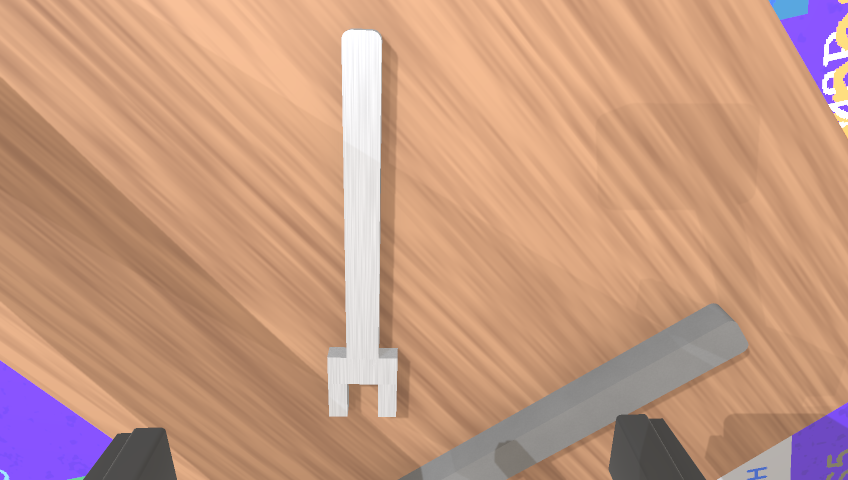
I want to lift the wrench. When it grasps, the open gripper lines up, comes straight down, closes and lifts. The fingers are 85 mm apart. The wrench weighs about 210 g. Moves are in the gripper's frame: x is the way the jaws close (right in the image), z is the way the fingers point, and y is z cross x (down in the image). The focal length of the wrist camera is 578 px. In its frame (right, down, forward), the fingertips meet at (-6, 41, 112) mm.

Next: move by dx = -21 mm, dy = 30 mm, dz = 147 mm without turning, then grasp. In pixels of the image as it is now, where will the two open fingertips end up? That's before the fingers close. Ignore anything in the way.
(259, 266) and (449, 262)

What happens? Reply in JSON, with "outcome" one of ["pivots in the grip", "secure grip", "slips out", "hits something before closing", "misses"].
{"outcome": "secure grip"}

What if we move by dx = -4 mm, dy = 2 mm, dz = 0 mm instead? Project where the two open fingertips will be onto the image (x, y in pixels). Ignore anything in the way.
(154, 462) and (591, 449)

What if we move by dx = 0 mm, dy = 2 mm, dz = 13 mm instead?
(196, 420) and (590, 409)

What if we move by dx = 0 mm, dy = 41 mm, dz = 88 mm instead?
(283, 364) and (518, 358)

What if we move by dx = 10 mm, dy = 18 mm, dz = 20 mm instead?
(260, 453) and (617, 442)

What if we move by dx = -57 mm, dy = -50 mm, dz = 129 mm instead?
(121, 90) and (357, 87)

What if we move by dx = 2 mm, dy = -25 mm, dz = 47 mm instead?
(230, 238) and (568, 232)
